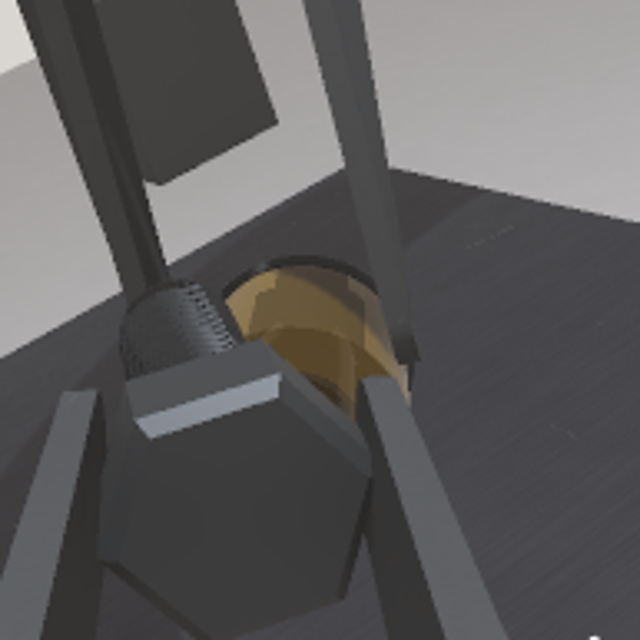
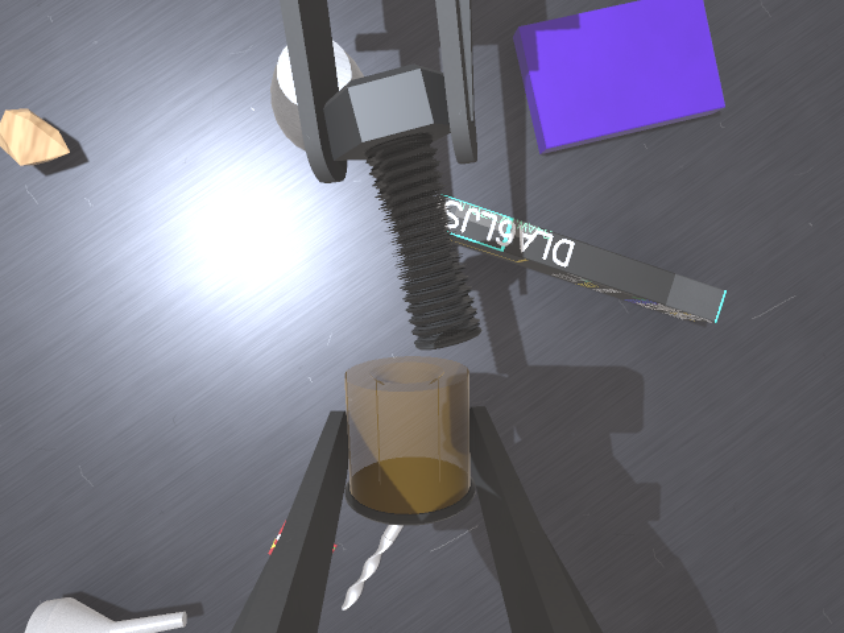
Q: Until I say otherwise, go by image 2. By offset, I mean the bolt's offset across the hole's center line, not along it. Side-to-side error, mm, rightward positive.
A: 10 mm

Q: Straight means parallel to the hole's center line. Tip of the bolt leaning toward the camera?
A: Yes

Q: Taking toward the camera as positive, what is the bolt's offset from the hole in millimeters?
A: 23 mm

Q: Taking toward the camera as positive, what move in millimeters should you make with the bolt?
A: -23 mm

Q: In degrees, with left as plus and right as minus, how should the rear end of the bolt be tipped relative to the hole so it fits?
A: -13°
